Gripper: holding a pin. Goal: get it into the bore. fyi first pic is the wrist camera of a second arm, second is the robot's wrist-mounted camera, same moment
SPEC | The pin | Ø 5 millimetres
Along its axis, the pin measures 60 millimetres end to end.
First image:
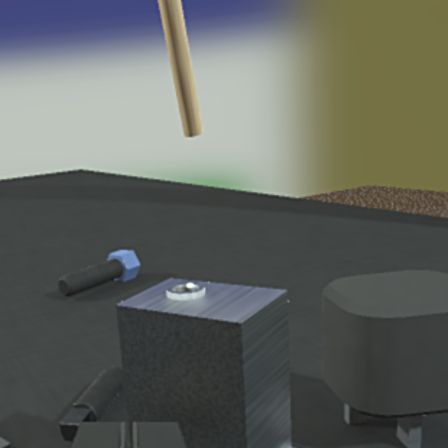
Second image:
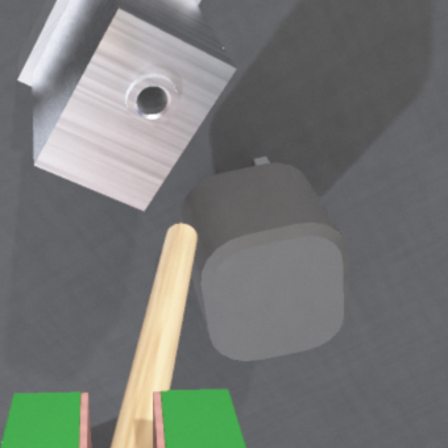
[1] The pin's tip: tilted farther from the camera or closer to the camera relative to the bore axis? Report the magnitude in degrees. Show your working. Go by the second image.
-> Tip at (181, 237)
30 mm back along its center line: (156, 350)
If it were straight, that would be at (222, 371)
The difference has a component of 31.4 px closer to the camera
At about 5.73 px/mm, that's 31.4 / 5.73 = 5.5 mm
Its rear end leans asin(5.5 / 30) = 11° that way, so its tip points farther from the camera
So: Farther, 11°
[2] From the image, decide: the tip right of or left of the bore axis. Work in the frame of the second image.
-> Left
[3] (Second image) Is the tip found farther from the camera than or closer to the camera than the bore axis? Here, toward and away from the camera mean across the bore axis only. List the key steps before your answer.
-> The second image: tip at (181, 237), bore at (152, 101)
The first image: tip at (193, 133), bore at (185, 288)
Let g be the gap along the axis, d the offset away from the second image's camera, and s the offset to the right in the second image
s ≈ -2.5 mm
In the second image it looks 21.6 mm out along the axis: 0.43 g + 0.9 d + 0.02 s = 21.6
In the first image it looks 38.7 mm out along the axis: 0.96 g + 0.07 d + 0.28 s = 38.7
Solving: g = 40.7 mm, d = 4.6 mm
So: Farther
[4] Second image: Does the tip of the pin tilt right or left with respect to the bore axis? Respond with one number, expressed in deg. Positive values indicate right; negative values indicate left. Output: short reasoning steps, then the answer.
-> Tip at (181, 237)
30 mm back along its center line: (156, 350)
If it were straight, that would be at (222, 371)
The difference has a component of 56.0 px left
At about 7.98 px/mm, that's 56.0 / 7.98 = 7.0 mm
Its rear end leans asin(7.0 / 30) = 13° that way, so its tip points right
So: 13
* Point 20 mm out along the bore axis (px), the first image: (180, 215)
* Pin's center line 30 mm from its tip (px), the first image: (170, 6)
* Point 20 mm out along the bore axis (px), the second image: (168, 148)
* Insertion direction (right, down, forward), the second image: [-0.08, -0.56, 0.82]
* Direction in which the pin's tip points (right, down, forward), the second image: [0.20, -0.47, 0.86]
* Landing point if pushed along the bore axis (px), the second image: (147, 124)
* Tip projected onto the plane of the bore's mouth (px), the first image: (203, 288)
